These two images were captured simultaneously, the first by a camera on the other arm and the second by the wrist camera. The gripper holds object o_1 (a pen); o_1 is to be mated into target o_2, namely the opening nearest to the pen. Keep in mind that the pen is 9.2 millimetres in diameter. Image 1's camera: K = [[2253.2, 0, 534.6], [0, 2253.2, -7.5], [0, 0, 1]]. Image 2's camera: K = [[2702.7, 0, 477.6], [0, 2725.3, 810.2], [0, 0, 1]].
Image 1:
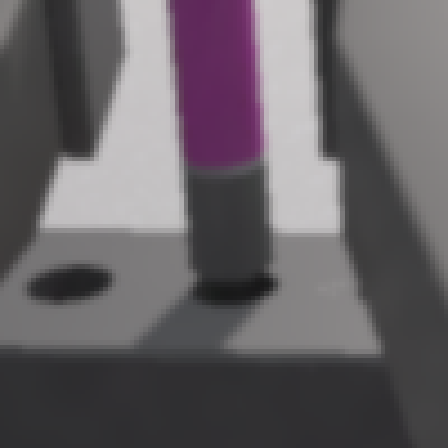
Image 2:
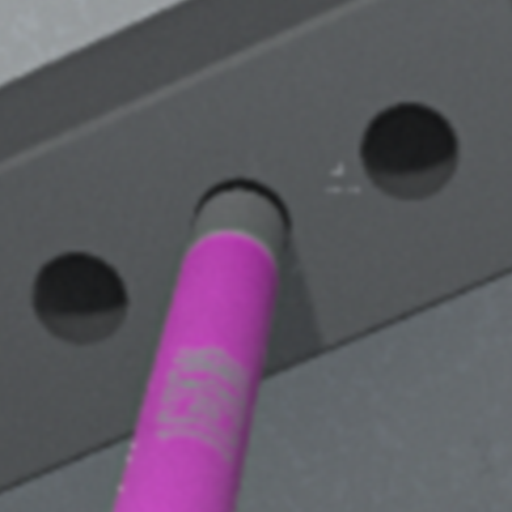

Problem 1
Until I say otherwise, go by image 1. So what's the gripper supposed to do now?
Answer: It's lined up and straight, so guide it straight in.
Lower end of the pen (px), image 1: (232, 270)
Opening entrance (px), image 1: (234, 286)
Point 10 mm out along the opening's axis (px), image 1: (227, 201)
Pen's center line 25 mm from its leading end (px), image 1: (214, 51)
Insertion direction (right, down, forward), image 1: [0.03, 0.95, 0.31]
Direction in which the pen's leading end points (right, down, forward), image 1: [0.03, 0.95, 0.31]
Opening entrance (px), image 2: (242, 226)
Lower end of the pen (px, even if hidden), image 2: (240, 233)
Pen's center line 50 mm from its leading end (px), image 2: (194, 429)
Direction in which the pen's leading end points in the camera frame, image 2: [0.00, -0.50, 0.86]
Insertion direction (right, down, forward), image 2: [0.00, -0.50, 0.86]
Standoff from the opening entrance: 2 mm
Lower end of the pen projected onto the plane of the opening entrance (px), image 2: (242, 226)
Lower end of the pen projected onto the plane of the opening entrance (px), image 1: (233, 286)
